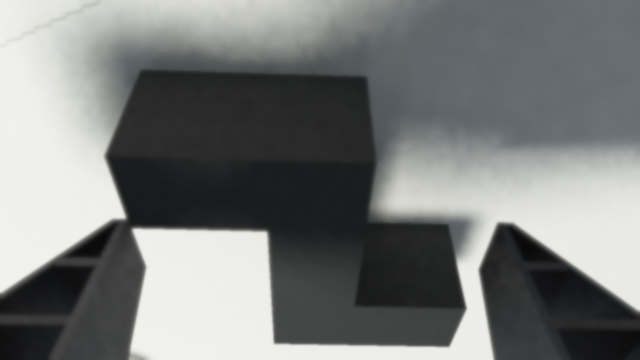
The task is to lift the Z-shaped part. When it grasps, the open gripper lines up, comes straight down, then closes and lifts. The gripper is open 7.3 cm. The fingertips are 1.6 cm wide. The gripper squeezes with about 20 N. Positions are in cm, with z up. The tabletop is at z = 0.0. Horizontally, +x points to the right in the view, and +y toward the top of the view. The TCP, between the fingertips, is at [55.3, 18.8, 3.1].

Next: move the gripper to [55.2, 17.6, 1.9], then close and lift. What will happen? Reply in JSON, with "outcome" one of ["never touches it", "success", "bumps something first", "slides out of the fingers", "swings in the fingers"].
{"outcome": "success"}
